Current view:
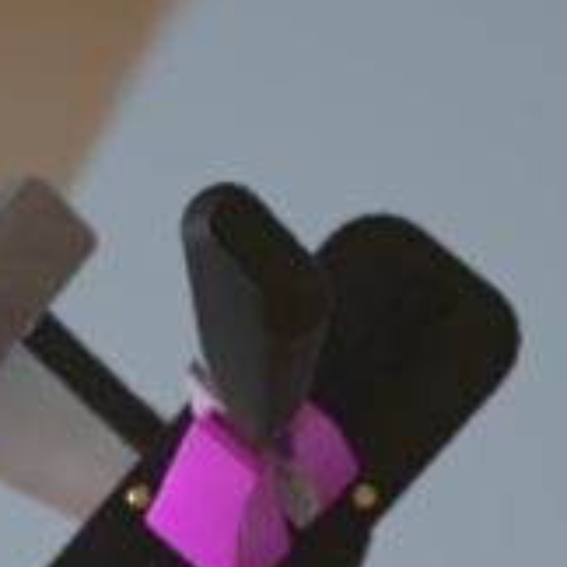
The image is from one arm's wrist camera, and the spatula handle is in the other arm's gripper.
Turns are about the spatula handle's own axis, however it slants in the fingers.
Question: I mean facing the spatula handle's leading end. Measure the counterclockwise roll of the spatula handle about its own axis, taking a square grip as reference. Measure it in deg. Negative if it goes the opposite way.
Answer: -7
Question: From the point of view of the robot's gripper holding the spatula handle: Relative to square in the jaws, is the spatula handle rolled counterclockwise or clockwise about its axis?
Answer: counterclockwise
